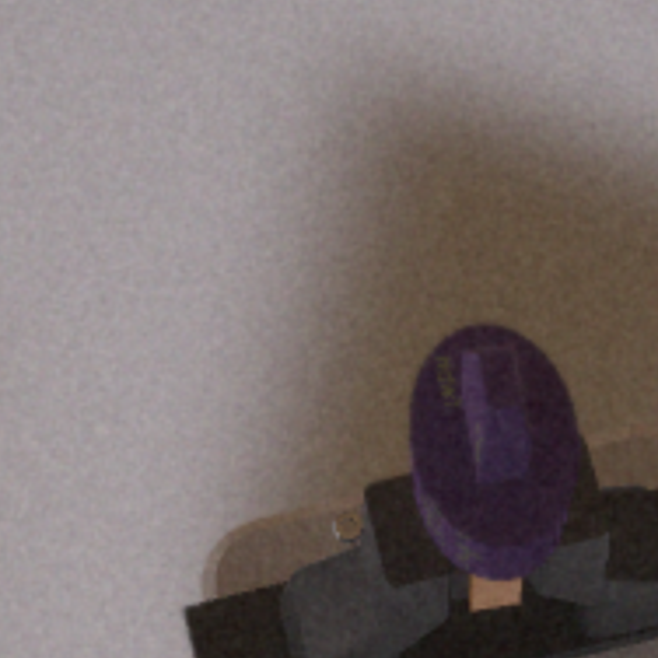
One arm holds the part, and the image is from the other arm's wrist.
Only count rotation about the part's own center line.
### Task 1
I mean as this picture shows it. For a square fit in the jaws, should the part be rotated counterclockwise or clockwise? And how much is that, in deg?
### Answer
Counterclockwise, 5°
